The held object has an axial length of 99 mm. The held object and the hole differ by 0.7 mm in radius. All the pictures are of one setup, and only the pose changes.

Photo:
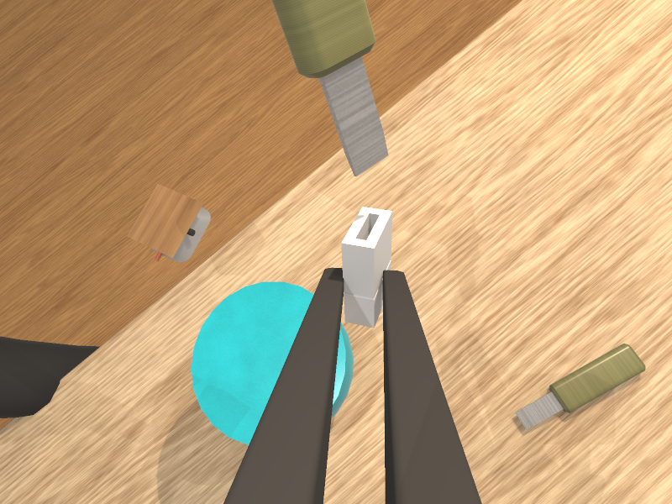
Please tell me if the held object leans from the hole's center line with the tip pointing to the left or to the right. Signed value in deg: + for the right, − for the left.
16.0
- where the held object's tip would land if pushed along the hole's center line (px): [371, 218]
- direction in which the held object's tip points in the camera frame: [0.32, 0.78, 0.53]

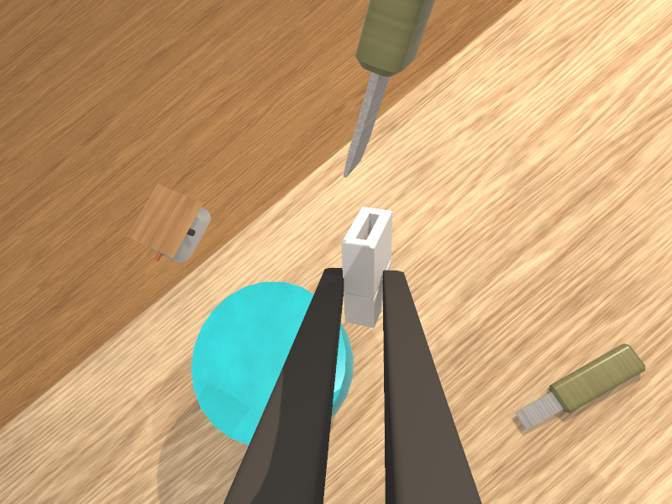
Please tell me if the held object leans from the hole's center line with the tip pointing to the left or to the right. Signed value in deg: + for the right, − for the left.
-16.8
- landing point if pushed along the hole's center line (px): [353, 224]
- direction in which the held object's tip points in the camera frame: [-0.24, 0.75, 0.61]

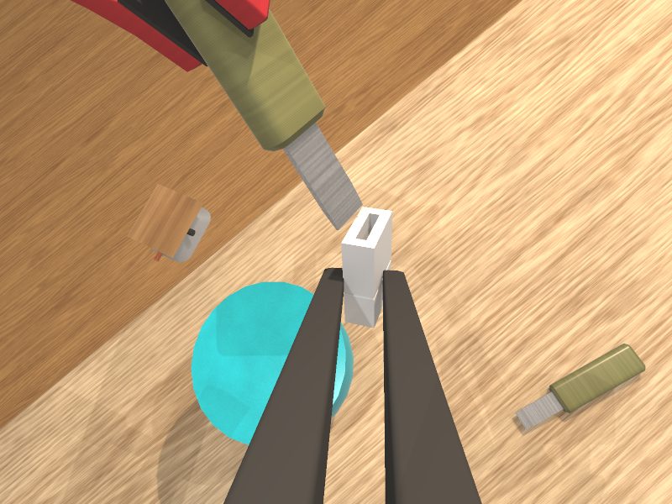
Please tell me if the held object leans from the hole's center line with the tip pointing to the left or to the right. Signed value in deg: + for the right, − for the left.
27.6
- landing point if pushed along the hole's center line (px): [350, 223]
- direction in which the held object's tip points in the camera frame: [0.50, 0.76, 0.41]

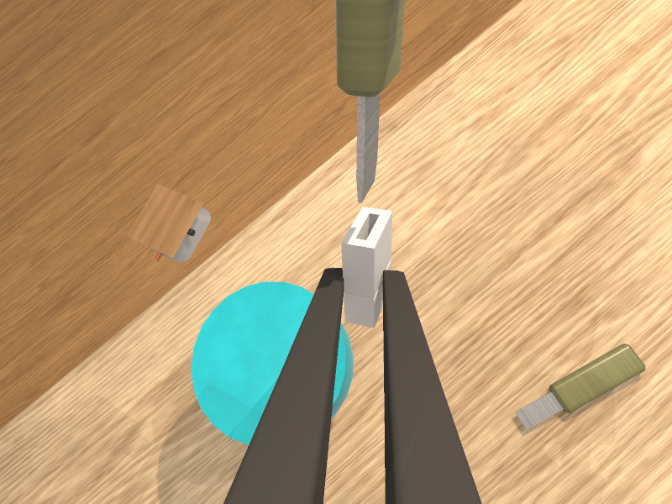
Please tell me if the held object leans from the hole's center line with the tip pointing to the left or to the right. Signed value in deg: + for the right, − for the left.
-1.9
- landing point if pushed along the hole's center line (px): [366, 235]
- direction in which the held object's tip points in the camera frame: [0.01, 0.80, 0.60]

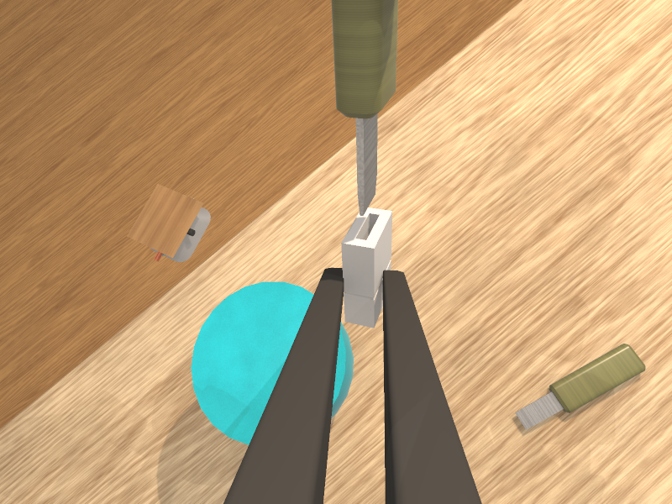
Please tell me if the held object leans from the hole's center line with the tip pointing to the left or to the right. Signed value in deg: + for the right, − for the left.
0.0
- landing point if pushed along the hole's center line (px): [367, 226]
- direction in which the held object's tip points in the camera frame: [0.05, 0.80, 0.59]

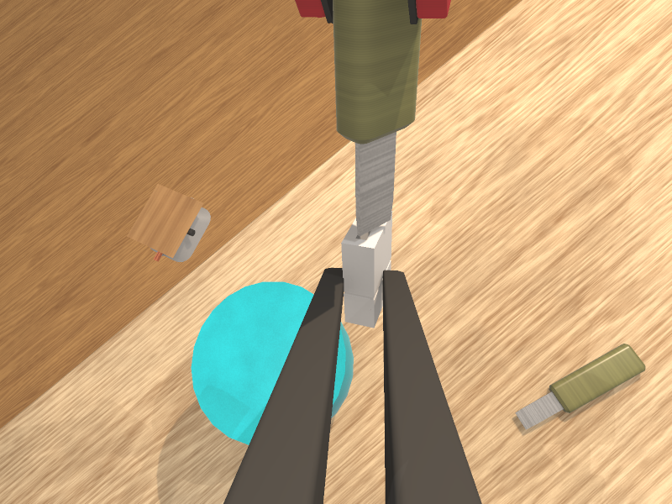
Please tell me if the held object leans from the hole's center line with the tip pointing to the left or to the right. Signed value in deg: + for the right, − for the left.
-0.8
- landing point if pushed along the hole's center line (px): [374, 234]
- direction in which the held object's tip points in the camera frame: [0.03, 0.80, 0.59]

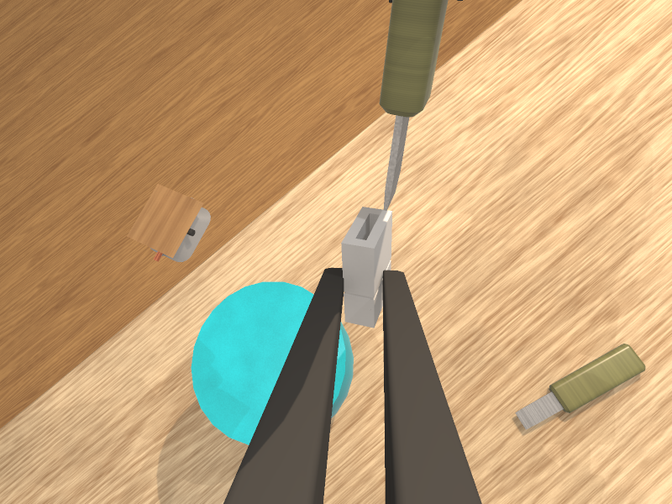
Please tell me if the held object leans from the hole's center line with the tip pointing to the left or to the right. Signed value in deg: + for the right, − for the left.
-6.8
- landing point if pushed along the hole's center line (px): [389, 214]
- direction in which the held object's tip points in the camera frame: [-0.08, 0.82, 0.57]

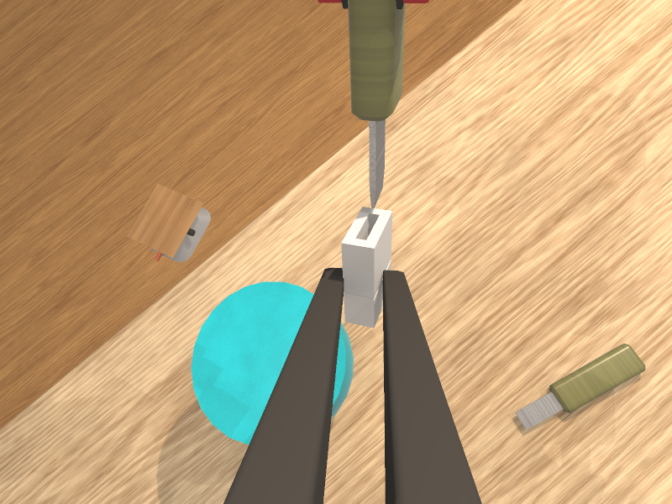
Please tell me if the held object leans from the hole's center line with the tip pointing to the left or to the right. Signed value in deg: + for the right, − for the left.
0.1
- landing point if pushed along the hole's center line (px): [377, 204]
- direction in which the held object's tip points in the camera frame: [0.05, 0.79, 0.62]
